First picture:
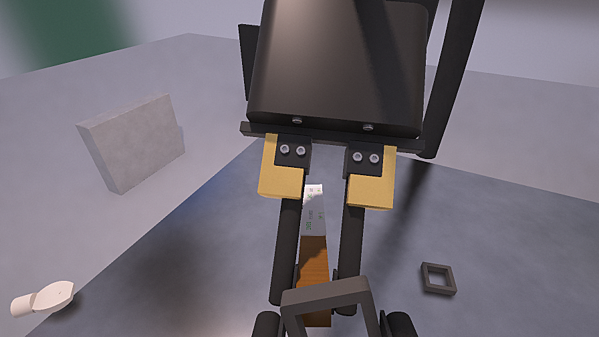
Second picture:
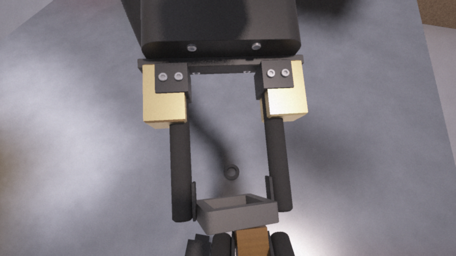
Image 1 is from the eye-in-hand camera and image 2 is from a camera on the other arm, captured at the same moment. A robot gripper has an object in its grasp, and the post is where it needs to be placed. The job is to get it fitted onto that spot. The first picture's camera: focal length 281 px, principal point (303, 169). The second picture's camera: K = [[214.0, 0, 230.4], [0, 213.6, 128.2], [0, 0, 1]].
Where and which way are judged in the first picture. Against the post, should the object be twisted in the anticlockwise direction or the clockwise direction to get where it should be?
clockwise

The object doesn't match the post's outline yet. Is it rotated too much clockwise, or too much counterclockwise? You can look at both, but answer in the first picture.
It's rotated too much counterclockwise.

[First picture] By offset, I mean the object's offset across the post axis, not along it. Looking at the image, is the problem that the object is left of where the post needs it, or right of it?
It's right of it.

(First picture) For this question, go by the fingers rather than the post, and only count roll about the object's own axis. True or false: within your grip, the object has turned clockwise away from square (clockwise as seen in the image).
False

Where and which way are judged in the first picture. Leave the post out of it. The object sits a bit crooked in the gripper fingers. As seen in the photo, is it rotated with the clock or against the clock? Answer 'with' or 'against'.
against
